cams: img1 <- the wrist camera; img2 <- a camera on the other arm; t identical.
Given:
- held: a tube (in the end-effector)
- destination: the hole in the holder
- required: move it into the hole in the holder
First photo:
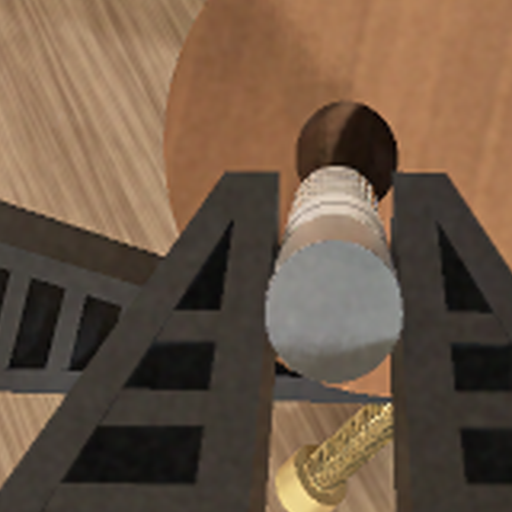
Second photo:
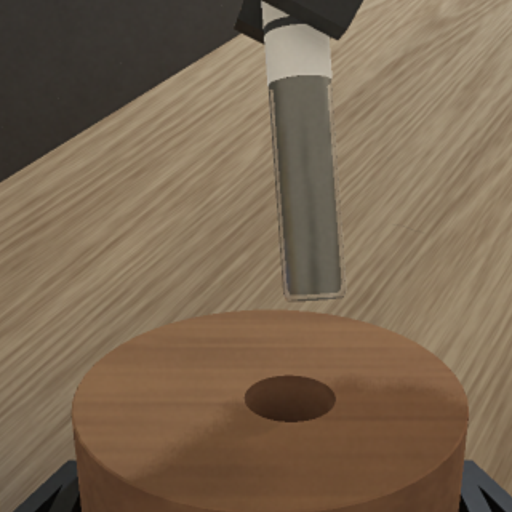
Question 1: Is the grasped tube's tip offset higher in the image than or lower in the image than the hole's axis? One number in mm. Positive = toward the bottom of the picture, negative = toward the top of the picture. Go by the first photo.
5.1
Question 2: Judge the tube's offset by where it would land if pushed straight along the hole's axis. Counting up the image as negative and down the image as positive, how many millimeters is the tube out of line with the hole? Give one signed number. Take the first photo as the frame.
+5.1 mm
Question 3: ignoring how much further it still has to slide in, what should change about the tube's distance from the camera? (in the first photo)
make it farther
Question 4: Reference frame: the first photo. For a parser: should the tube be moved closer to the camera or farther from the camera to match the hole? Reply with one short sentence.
It should be moved farther from the camera.
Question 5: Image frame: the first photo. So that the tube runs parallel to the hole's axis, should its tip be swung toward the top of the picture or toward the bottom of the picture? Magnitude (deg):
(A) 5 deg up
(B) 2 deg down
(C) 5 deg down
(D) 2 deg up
C
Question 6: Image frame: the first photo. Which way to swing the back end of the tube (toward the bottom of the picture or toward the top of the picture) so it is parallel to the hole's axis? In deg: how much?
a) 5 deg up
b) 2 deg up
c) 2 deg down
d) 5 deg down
a
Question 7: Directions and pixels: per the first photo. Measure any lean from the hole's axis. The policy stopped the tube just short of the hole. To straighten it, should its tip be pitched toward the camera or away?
Its tip should be pitched toward the camera.
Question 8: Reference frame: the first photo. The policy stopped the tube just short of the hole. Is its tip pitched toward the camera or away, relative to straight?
Its tip is pitched away from the camera.
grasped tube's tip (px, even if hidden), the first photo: [335, 208]
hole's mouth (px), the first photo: [346, 157]
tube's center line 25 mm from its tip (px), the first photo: [335, 240]
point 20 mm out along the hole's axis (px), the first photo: [277, 168]
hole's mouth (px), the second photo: [289, 397]
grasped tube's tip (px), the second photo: [315, 299]
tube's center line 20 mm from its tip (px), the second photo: [304, 153]
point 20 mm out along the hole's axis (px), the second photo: [291, 260]
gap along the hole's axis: 12.7 mm
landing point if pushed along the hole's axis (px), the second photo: [313, 381]
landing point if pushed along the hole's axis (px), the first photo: [375, 198]
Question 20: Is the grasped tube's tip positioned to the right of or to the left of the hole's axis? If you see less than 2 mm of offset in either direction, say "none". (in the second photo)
right
